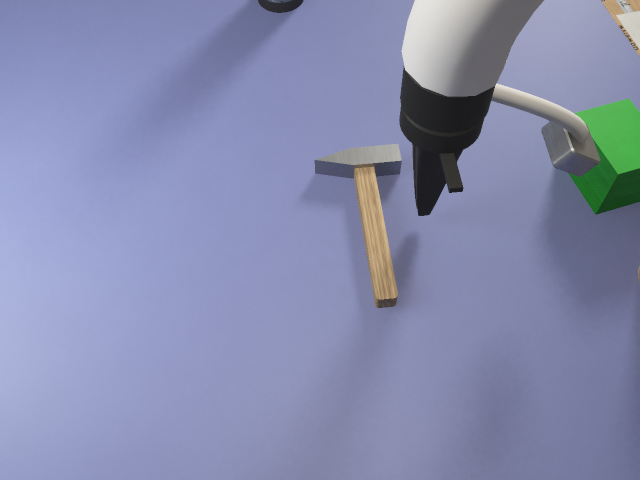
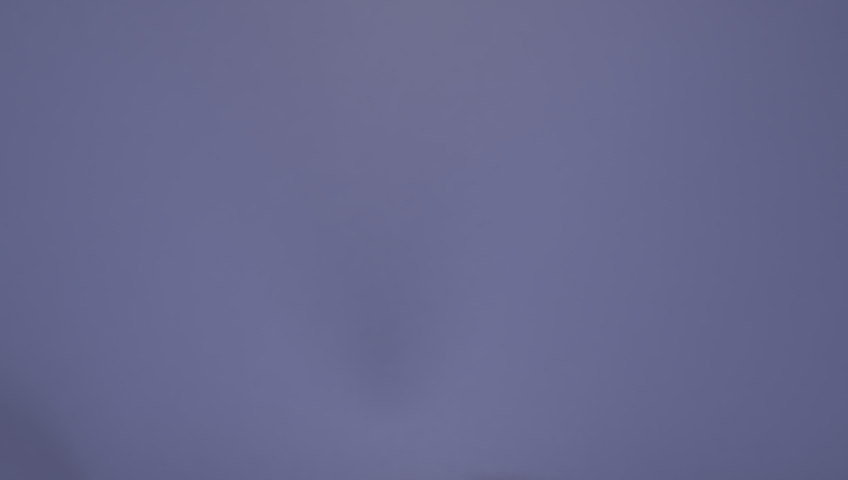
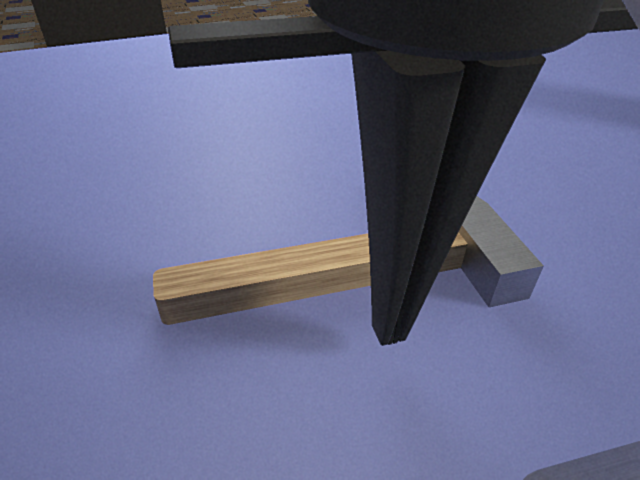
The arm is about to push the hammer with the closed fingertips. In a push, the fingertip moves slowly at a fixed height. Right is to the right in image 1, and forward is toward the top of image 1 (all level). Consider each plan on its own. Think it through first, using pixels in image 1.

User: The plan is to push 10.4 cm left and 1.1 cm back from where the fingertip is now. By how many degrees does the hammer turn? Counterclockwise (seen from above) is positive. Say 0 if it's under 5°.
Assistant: Center of mass: (366, 169)
Path: (422, 211) to (315, 221)
Looking along the push, its line passes 5.9 cm left of the center of mass.
Pushing on the left turns it clockwise.
Answer: -49

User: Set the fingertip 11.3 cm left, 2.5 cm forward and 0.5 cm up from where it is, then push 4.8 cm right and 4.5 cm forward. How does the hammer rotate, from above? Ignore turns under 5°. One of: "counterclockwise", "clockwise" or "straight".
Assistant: Center of mass: (366, 169)
Path: (305, 188) to (353, 153)
Looking along the push, its line passes 2.0 cm left of the center of mass.
Pushing on the left turns it clockwise.
Answer: clockwise

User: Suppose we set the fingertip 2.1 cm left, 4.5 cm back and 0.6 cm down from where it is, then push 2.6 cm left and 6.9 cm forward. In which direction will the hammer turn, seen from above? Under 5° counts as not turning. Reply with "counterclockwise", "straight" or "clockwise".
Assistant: Center of mass: (366, 169)
Path: (403, 255) to (372, 196)
Looking along the push, its line passes 0.6 cm left of the center of mass.
Pushing on the left turns it clockwise.
Answer: clockwise

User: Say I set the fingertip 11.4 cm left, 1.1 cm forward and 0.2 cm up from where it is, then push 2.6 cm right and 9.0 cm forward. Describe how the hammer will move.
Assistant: Center of mass: (366, 169)
Path: (304, 202) to (330, 131)
Looking along the push, its line passes 4.7 cm left of the center of mass.
Pushing on the left turns it clockwise.
Answer: It slides, and turns clockwise by about 45° (seen from above).

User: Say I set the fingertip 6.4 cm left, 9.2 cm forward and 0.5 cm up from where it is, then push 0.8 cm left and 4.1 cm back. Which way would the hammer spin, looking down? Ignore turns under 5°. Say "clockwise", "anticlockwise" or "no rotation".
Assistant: Center of mass: (366, 169)
Path: (354, 136) to (348, 168)
Looking along the push, its line passes 1.8 cm right of the center of mass.
Pushing on the right turns it counterclockwise.
Answer: anticlockwise

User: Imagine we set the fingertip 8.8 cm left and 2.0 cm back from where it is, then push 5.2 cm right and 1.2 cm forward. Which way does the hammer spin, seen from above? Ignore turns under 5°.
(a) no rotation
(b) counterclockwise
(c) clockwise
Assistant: Center of mass: (366, 169)
Path: (332, 229) to (386, 218)
Looking along the push, its line passes 6.5 cm right of the center of mass.
Pushing on the right turns it counterclockwise.
Answer: b
